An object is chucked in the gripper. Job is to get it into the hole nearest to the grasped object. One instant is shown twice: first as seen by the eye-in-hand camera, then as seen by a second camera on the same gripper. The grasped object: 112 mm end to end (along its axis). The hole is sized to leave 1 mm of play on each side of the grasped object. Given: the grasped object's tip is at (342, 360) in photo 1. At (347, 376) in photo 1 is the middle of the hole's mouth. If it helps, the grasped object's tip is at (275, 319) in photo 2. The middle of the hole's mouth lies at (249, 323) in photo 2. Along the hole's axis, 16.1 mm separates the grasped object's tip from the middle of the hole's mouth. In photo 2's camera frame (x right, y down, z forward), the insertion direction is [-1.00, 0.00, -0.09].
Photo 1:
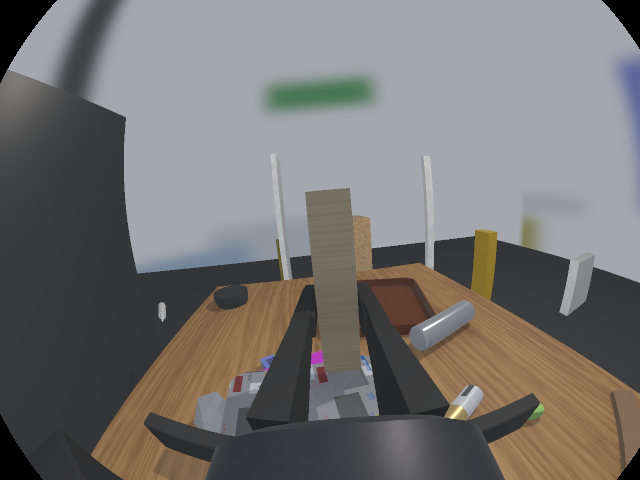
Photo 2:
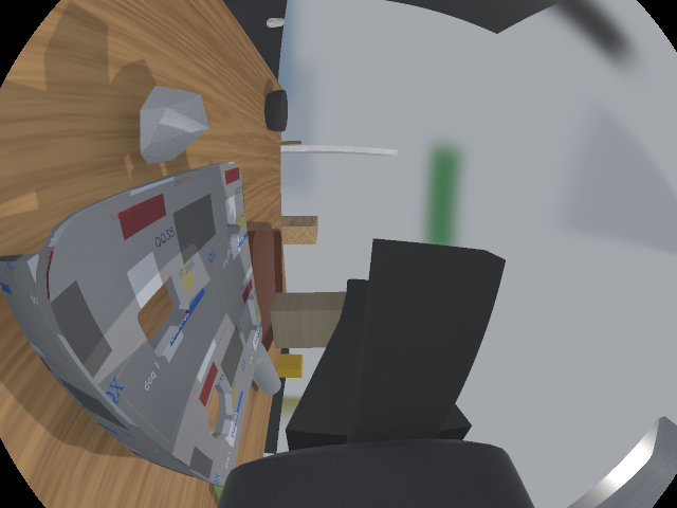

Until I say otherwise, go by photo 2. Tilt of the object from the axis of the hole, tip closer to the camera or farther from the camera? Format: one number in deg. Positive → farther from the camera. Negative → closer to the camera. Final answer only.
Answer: -2
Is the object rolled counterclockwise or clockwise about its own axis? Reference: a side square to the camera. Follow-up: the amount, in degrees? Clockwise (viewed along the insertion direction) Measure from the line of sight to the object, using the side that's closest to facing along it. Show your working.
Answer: Across its tip, its midline runs from (273, 301) to (277, 336)
Square to the camera, that would run from (275, 299) to (276, 339)
So it's rolled about 30° counterclockwise
=> counterclockwise, 30°
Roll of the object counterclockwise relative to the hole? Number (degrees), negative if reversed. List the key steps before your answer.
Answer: Across its tip, its midline runs from (273, 301) to (277, 336)
Matched to the hole, that would run from (273, 303) to (278, 334)
So it's rolled about 11° clockwise
=> -11
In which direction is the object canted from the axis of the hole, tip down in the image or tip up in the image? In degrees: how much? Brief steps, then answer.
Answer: Tip at (275, 319)
30 mm back along its center line: (327, 318)
If it were straight, that would be at (327, 320)
The difference has a component of 1.5 px up in the image
At about 1.74 px/mm, that's 1.5 / 1.74 = 0.9 mm
Its back end leans asin(0.9 / 30) = 2° that way, so its tip points down in the image
=> down, 2°
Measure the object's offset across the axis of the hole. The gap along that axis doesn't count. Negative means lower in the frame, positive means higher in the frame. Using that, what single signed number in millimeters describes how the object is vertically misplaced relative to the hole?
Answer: +2.6 mm
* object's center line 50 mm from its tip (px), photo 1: (336, 295)
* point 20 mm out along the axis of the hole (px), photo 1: (346, 356)
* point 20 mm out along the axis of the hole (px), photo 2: (282, 324)
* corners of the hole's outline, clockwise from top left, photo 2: (251, 293), (258, 324), (249, 353), (239, 320)
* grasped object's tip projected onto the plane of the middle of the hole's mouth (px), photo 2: (249, 318)
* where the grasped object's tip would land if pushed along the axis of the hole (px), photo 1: (343, 377)
